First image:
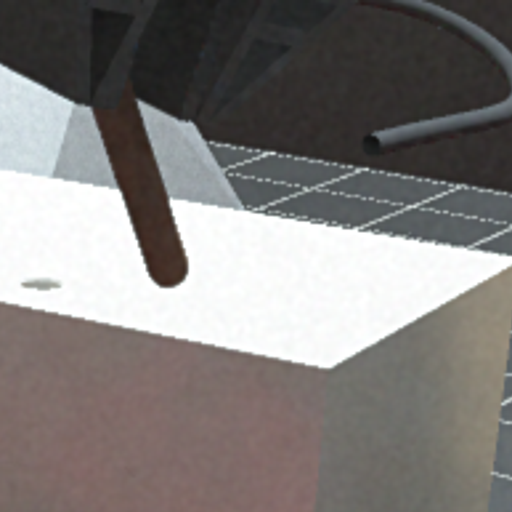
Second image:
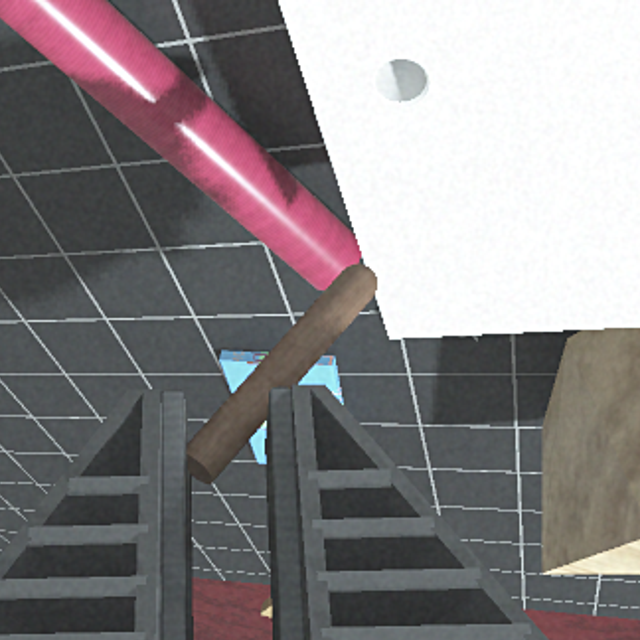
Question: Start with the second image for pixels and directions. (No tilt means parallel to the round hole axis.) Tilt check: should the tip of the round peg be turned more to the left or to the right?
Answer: left

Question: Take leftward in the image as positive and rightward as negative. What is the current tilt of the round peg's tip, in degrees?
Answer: -26°

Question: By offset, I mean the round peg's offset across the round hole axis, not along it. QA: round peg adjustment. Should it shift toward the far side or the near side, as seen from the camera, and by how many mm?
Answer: Near side, 23.0 mm

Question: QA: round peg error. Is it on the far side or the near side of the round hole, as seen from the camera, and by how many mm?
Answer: Far side, 23.0 mm
